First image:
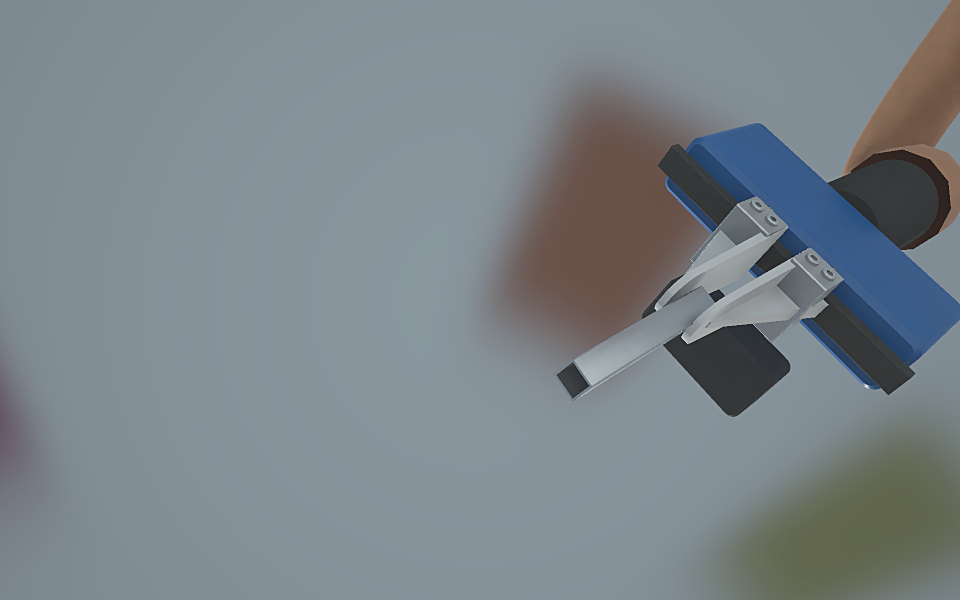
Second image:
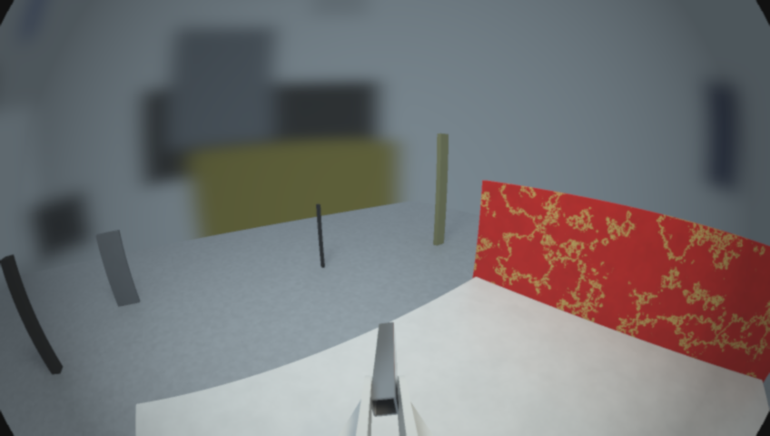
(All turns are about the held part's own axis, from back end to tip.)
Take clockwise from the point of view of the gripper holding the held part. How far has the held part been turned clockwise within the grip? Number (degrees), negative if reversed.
-9
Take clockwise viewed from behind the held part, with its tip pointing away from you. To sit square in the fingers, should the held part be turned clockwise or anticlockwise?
clockwise
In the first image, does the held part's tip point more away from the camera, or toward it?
toward
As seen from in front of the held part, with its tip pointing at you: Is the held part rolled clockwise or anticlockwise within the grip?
clockwise
